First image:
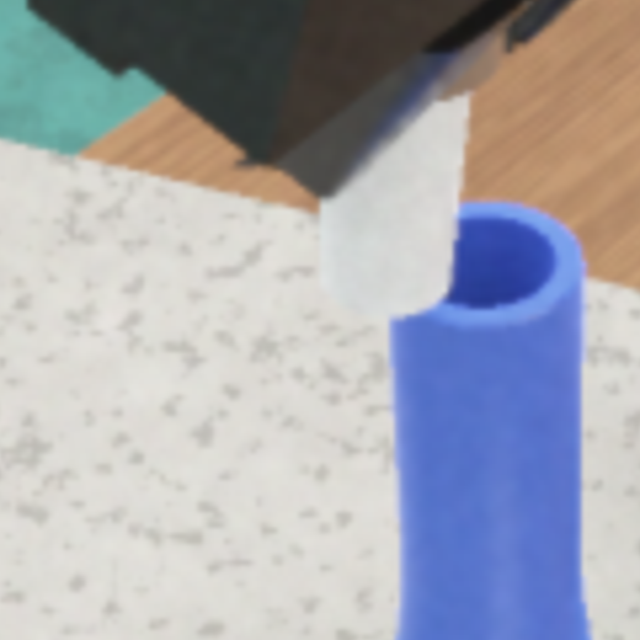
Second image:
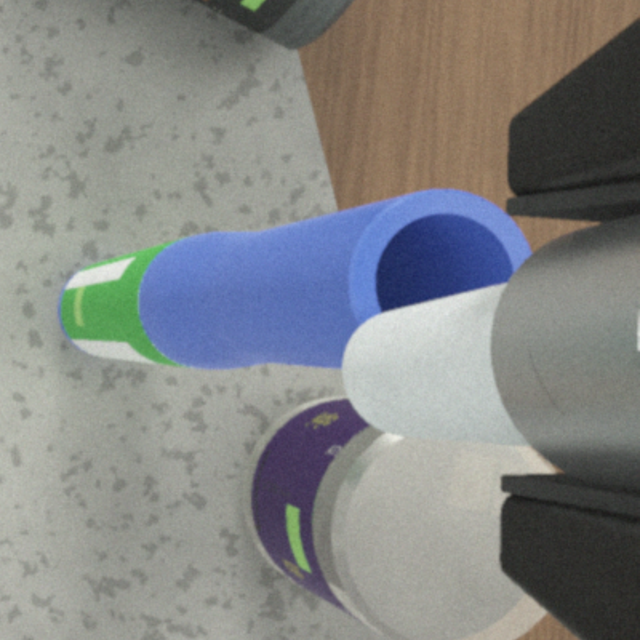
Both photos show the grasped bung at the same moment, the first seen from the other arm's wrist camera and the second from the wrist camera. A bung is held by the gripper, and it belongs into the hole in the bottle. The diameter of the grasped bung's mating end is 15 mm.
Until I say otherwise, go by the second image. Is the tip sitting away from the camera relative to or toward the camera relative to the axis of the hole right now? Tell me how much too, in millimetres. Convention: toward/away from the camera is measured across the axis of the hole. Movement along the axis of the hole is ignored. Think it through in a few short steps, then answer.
The second image: tip at (404, 373), hole at (444, 283)
The first image: tip at (384, 277), hole at (483, 261)
Let g be the gap along the axis, d the offset away from the second image's camera, and s the offset downward in the second image
s ≈ 10.0 mm
In the second image it looks -4.5 mm out along the axis: 0.52 g + 0.85 d - 0.07 s = -4.5
In the first image it looks -1.4 mm out along the axis: 0.77 g - 0.38 d - 0.51 s = -1.4
Solving: g = 2.0 mm, d = -5.7 mm
Answer: toward, 5.7 mm
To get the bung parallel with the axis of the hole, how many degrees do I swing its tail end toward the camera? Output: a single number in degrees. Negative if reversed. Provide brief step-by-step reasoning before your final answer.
If it were straight, the bung would be seen about 29° from end-on
It's seen about 32° from end-on
Its tail end leans 32 - 29 = 3° away from the camera, so its tip points toward the camera
Answer: 3
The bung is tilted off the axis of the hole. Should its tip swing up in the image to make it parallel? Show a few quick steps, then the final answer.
Tip at (404, 373)
20 mm back along its center line: (538, 362)
If it were straight, that would be at (531, 383)
The difference has a component of 21.3 px up in the image
At about 11.29 px/mm, that's 21.3 / 11.29 = 1.9 mm
Its tail end leans asin(1.9 / 20) = 5° that way, so its tip points down in the image
Answer: yes
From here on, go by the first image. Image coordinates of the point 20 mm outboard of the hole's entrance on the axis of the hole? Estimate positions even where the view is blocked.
(480, 110)
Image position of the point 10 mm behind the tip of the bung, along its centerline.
(389, 200)
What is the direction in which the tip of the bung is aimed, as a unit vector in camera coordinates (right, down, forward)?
[-0.03, 0.74, 0.68]
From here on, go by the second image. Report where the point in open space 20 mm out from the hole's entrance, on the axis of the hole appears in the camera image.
(578, 272)
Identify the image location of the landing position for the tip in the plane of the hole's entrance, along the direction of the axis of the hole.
(394, 372)
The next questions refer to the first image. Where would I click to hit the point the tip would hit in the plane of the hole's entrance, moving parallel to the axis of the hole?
(385, 291)
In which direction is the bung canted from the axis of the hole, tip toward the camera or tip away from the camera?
toward
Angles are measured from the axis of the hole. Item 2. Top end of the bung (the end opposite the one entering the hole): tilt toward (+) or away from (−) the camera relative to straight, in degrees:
-3°
